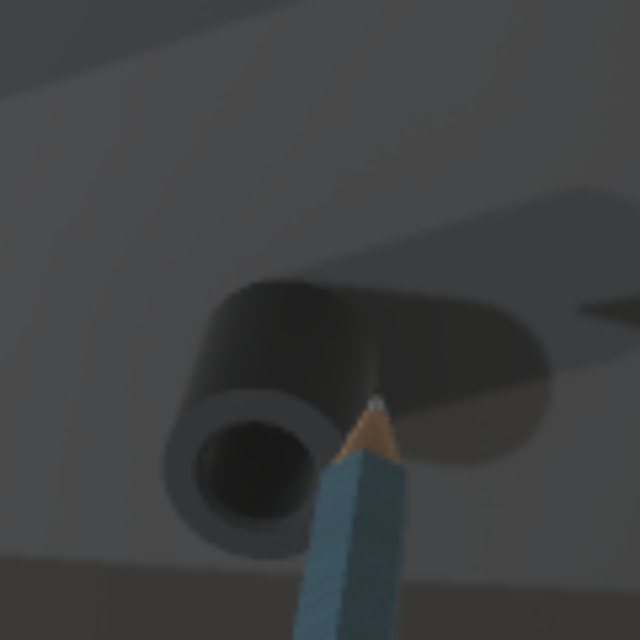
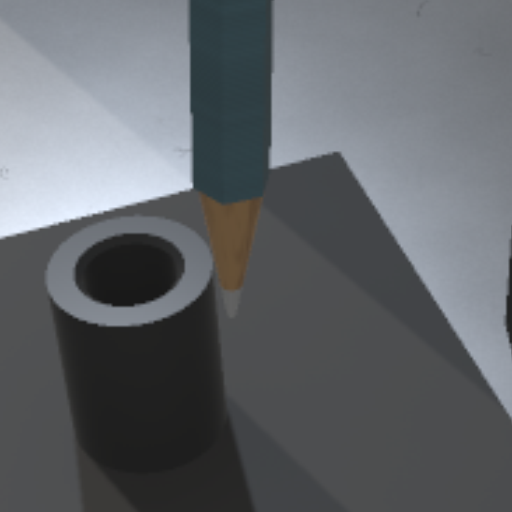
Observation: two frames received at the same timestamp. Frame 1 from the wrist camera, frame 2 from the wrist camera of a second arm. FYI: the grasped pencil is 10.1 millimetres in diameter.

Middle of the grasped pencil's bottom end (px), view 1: [378, 399]
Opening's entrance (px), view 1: [259, 476]
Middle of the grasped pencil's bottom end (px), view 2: [231, 315]
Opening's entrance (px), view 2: [129, 268]
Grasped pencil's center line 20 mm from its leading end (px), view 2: [231, 196]
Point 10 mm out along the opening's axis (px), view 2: [121, 211]
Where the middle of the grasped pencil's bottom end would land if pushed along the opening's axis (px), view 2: [231, 316]
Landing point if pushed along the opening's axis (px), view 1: [378, 399]
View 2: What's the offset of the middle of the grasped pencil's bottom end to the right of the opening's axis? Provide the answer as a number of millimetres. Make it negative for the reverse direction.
12.9
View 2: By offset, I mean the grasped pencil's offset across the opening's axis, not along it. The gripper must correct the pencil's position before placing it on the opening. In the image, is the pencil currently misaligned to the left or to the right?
To the right
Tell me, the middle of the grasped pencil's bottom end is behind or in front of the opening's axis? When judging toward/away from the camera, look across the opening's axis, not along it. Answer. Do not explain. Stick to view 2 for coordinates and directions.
In front
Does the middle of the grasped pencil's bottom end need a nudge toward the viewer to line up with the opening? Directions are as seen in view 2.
No
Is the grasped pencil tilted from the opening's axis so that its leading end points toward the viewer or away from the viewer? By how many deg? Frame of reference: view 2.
Away, 1°
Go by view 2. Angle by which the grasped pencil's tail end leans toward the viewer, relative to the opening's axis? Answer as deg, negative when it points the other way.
1
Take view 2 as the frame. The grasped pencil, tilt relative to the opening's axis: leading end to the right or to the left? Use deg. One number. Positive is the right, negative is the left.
-4
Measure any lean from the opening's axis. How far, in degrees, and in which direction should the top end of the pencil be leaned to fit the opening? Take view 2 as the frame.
4° to the left
